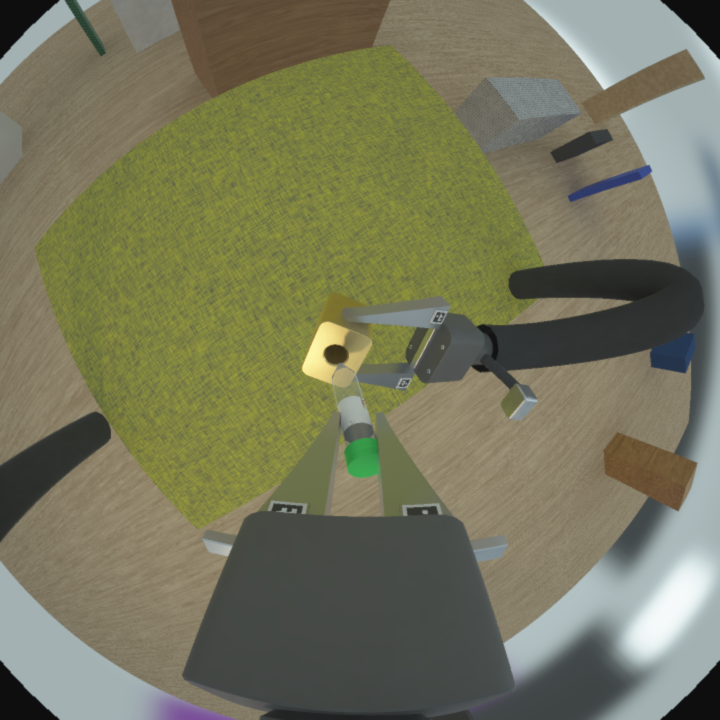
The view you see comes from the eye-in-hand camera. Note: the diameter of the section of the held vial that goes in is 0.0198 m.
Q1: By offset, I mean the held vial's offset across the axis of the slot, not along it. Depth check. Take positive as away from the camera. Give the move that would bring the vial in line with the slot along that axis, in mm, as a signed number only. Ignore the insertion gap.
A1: -1.6
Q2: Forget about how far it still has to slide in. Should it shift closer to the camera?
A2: Yes
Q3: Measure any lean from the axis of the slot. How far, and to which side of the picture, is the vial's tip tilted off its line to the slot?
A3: 12.3° to the left
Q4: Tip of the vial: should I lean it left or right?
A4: Right.
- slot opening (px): (335, 355)
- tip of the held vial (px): (340, 365)
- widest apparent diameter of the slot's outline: 24 px
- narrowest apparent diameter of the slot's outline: 20 px
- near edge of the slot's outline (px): (337, 345)
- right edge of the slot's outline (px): (347, 357)
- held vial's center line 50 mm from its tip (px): (351, 405)
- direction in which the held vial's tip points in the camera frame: [-0.20, -0.56, 0.81]
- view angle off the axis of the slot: 33.3 degrees
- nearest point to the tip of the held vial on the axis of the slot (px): (334, 363)
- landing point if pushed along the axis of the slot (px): (341, 357)
